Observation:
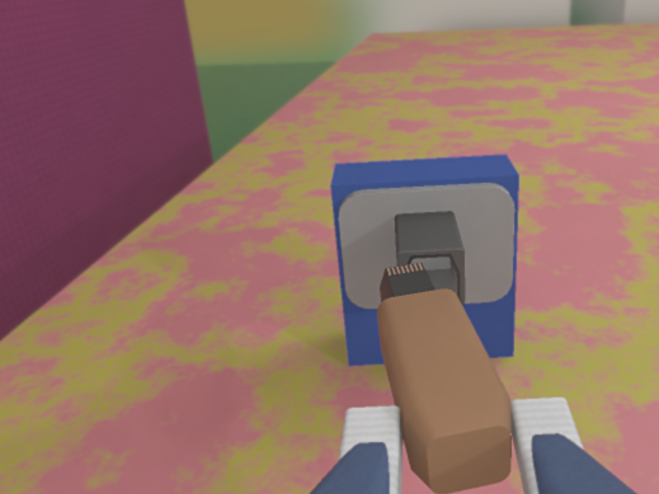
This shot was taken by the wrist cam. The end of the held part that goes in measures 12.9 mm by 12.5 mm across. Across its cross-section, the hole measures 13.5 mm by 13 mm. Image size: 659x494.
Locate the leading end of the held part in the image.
(405, 286)

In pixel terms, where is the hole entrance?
(431, 279)

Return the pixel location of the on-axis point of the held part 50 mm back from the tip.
(459, 432)

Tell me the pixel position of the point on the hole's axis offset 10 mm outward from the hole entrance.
(434, 299)

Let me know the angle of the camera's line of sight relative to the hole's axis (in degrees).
31 deg

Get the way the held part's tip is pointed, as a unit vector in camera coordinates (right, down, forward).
[-0.17, -0.35, 0.92]

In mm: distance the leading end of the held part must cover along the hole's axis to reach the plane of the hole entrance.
8.6 mm

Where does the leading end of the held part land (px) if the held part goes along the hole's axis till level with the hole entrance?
(404, 269)

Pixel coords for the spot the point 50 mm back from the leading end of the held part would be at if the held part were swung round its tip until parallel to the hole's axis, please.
(416, 441)

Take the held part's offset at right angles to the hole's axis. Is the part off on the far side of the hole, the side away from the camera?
No

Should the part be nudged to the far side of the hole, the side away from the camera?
Yes

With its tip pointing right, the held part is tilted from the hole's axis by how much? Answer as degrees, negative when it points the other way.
-9

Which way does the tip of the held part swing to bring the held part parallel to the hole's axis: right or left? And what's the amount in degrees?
right, 9 deg
